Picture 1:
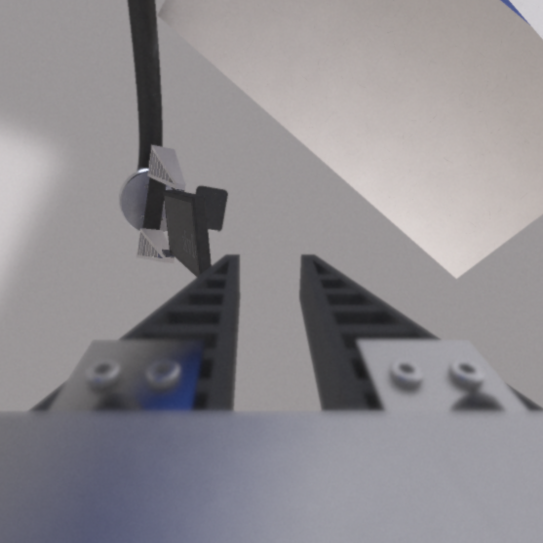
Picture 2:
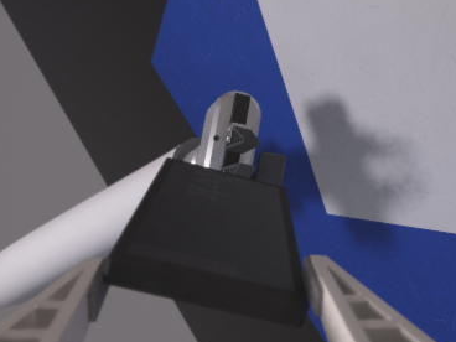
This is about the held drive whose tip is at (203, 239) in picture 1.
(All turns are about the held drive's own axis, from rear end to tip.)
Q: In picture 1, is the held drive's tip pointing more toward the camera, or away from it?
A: toward

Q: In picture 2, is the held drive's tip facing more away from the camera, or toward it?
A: away

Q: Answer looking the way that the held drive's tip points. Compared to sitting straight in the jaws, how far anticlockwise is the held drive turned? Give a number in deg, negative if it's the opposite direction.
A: -13.5
